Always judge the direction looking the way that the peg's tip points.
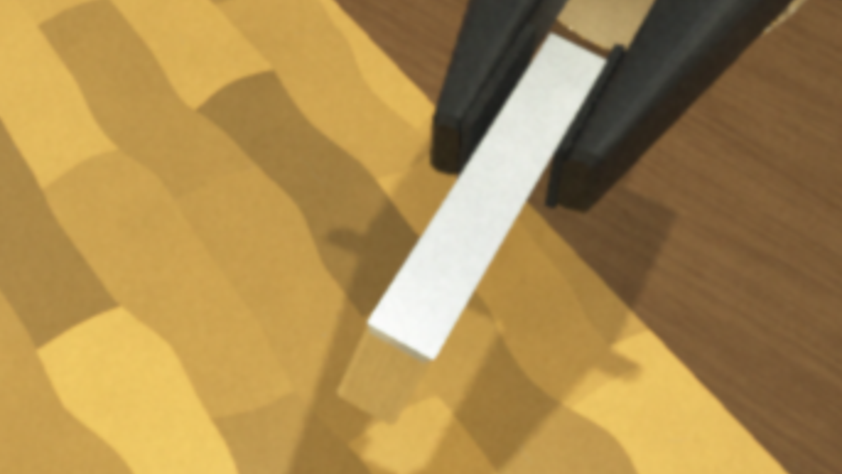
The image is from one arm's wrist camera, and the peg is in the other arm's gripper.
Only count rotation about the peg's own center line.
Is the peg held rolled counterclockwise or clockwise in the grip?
counterclockwise
